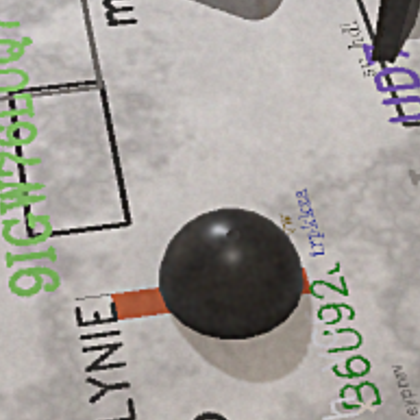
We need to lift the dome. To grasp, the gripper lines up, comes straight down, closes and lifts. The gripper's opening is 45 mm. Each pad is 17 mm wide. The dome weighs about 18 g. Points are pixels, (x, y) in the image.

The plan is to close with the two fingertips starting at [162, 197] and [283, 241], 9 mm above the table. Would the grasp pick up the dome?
No.
